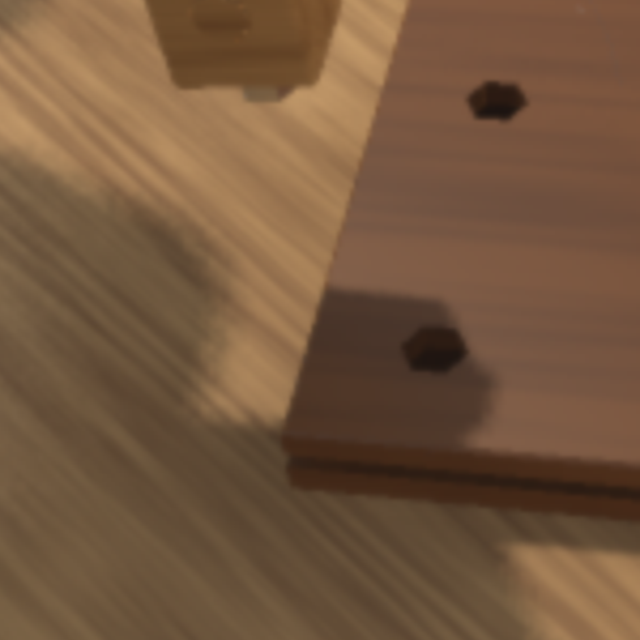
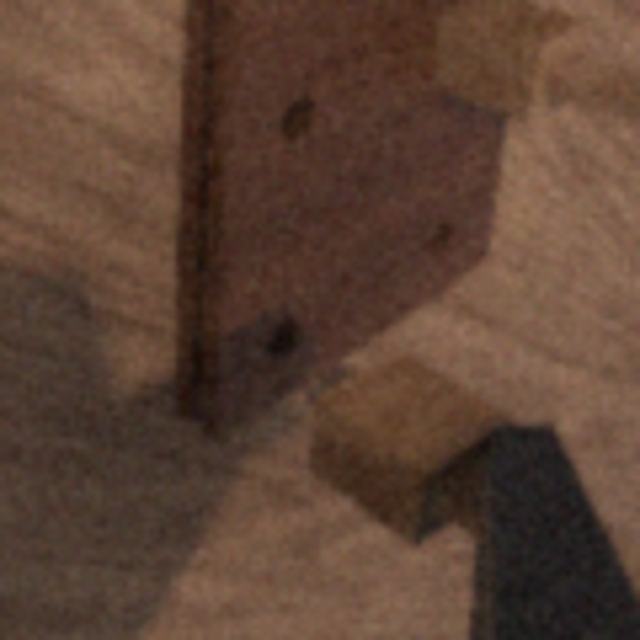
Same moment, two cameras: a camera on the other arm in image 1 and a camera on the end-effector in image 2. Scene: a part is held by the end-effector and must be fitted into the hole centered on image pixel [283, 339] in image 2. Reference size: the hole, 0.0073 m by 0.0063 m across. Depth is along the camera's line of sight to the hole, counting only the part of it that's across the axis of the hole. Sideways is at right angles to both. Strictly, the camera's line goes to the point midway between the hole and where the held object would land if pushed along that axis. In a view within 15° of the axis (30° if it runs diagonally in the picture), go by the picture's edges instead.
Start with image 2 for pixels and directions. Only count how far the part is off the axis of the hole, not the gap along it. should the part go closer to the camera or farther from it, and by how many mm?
farther from the camera, 22.4 mm
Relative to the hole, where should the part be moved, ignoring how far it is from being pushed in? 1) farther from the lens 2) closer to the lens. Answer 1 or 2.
1
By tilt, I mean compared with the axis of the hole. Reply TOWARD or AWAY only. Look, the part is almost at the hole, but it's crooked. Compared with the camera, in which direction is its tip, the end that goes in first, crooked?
AWAY
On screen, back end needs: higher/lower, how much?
Higher, 5°
